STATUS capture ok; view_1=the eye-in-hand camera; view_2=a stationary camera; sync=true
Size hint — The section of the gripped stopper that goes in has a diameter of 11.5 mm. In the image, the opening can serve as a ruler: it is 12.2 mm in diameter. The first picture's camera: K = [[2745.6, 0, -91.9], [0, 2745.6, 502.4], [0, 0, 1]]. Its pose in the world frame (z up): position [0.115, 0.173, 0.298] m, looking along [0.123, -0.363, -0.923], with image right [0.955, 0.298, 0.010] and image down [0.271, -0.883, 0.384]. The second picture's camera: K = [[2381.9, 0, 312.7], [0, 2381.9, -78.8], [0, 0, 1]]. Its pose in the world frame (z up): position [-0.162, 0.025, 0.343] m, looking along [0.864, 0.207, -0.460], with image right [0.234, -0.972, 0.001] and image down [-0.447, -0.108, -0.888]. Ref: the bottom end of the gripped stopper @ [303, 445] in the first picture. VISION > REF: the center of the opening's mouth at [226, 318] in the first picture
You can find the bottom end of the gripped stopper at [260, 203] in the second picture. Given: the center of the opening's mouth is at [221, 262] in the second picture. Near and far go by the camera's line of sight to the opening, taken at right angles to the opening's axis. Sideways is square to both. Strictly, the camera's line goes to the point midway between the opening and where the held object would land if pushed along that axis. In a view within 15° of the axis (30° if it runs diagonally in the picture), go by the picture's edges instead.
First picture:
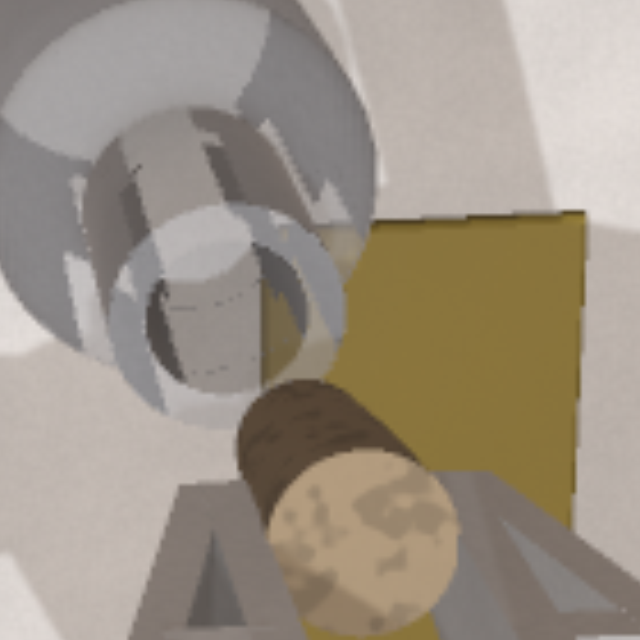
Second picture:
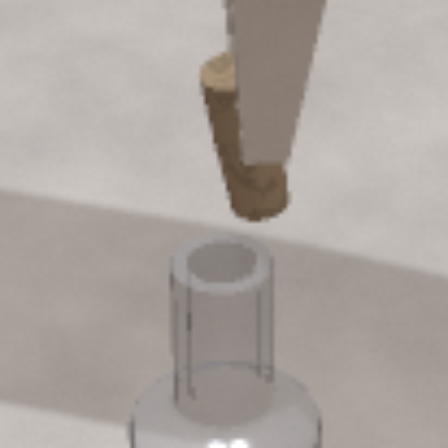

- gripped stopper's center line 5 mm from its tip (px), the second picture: [255, 179]
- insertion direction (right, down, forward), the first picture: [-0.01, -0.38, 0.92]
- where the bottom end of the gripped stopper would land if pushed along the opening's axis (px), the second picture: [260, 244]

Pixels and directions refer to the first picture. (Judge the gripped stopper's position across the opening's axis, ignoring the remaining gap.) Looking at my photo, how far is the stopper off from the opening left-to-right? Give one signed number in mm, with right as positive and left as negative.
+1.9 mm

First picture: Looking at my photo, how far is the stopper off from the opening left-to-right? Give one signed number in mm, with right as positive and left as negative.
+1.9 mm
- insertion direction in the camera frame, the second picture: [0.00, 0.89, 0.46]
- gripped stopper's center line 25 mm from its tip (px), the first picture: [357, 534]
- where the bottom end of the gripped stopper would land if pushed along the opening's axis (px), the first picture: [287, 405]

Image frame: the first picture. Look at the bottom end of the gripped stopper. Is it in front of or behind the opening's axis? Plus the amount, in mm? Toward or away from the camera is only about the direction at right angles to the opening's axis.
behind, 8.2 mm

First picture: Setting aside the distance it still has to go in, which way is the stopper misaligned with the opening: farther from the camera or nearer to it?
Farther
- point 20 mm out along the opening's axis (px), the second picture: [219, 163]

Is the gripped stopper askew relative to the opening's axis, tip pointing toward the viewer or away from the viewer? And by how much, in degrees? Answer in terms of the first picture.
away, 8°

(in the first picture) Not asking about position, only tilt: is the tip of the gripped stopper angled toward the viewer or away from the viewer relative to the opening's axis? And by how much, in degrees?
away, 8°

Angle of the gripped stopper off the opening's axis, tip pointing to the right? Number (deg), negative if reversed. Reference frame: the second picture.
+8
